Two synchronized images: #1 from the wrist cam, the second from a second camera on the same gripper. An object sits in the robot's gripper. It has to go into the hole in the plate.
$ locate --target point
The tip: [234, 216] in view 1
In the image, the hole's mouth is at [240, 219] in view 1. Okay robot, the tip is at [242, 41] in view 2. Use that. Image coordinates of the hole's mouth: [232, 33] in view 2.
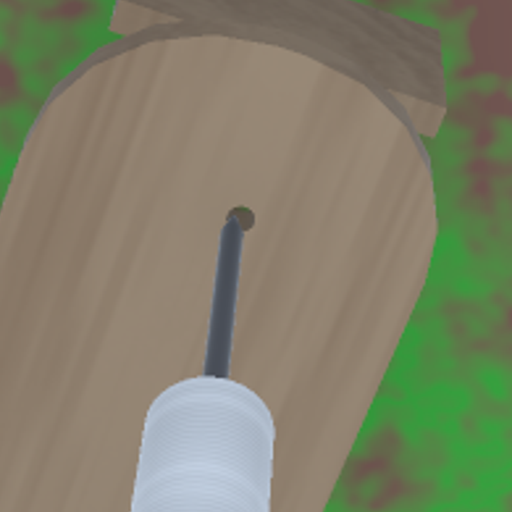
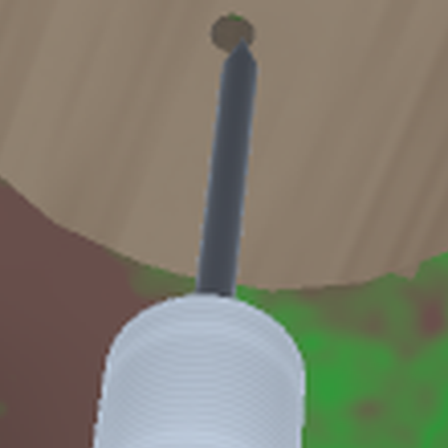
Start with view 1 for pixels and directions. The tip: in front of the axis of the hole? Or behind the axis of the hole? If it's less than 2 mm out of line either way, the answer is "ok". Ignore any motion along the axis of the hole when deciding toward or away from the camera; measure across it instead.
ok
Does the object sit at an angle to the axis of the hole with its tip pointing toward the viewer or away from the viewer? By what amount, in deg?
1 degree toward
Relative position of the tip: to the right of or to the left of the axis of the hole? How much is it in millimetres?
1 mm left
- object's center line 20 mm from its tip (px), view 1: [218, 351]
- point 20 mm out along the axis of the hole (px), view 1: [228, 349]
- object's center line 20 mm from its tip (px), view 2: [219, 253]
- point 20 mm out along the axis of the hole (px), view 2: [204, 252]
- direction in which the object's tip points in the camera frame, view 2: [0.00, -0.41, 0.91]
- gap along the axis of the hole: 0 mm
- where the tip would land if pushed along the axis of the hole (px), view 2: [243, 39]
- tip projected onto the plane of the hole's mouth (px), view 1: [234, 215]
